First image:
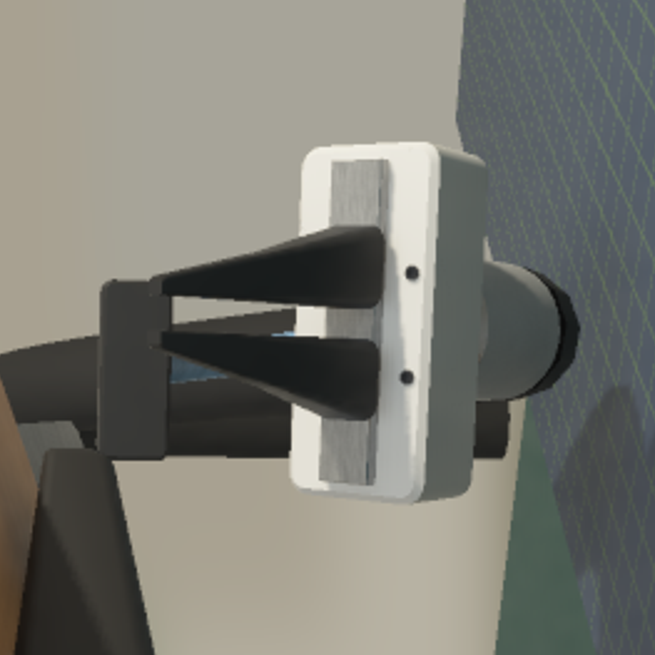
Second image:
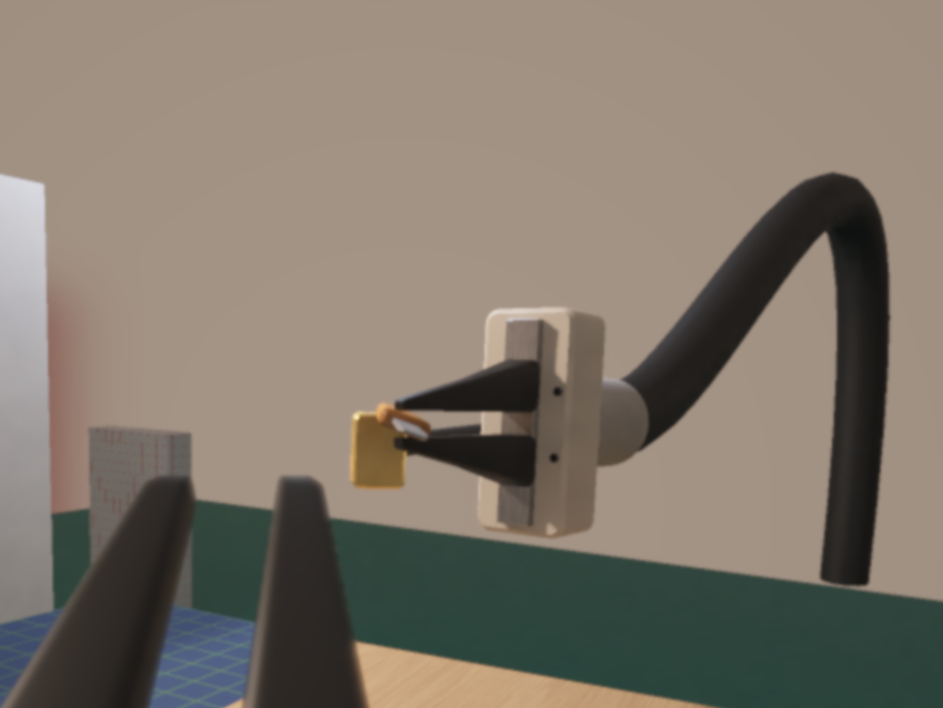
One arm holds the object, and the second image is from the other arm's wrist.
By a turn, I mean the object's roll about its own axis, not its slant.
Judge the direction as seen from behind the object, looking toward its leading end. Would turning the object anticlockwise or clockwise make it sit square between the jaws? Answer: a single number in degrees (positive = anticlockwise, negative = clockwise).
-18

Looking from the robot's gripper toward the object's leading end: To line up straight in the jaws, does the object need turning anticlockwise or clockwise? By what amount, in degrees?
18 degrees clockwise

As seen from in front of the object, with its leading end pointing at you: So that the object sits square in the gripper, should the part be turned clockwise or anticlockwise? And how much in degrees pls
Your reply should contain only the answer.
18 degrees anticlockwise

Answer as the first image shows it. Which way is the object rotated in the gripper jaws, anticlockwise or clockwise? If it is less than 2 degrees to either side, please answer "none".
Anticlockwise
